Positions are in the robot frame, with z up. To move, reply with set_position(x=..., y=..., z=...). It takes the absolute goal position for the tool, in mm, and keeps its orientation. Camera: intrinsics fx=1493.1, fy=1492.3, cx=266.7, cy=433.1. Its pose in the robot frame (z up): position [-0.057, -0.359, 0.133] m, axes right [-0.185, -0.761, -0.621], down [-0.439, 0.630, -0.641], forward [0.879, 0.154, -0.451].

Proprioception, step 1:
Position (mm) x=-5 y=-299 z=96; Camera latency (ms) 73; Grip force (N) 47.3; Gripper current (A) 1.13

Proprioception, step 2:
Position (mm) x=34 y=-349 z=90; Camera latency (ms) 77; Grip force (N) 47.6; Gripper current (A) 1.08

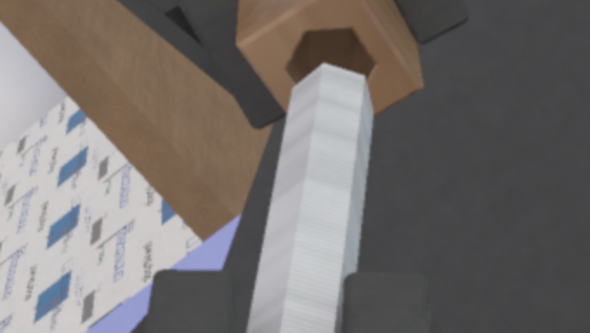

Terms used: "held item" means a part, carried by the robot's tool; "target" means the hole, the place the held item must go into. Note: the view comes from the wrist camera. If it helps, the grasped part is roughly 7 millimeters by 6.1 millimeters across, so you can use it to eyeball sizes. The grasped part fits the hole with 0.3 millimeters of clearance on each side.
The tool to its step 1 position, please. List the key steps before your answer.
Now at x=34 y=-349 z=90
Move by x=-39 y=50 z=6
x: 34 - 39 = -5
y: -349 + 50 = -299
z: 90 + 6 = 96
Answer: set_position(x=-5, y=-299, z=96)
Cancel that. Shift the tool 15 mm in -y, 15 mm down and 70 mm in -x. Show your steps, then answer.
Now at x=34 y=-349 z=90
Move by x=-70 y=-15 z=-15
x: 34 - 70 = -36
y: -349 - 15 = -364
z: 90 - 15 = 75
Answer: set_position(x=-36, y=-364, z=75)
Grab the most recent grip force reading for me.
47.6 N
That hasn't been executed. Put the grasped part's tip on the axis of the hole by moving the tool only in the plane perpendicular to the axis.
set_position(x=34, y=-349, z=90)
